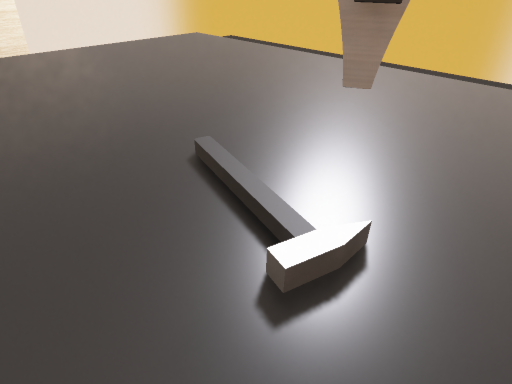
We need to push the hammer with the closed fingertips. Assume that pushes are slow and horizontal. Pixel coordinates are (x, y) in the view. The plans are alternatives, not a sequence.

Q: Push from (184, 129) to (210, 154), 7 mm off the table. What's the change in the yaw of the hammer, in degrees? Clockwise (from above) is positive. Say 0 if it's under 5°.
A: 0

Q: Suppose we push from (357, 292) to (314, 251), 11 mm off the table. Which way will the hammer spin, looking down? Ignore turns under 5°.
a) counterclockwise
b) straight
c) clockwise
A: b

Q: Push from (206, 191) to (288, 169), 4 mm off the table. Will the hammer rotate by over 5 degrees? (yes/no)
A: yes

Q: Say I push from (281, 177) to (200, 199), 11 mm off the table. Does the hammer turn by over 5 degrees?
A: Yes.

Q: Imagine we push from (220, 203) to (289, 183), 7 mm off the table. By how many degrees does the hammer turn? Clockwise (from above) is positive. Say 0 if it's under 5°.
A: 35

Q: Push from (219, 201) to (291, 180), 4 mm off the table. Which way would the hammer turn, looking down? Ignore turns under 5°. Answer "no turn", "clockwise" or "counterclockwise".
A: clockwise
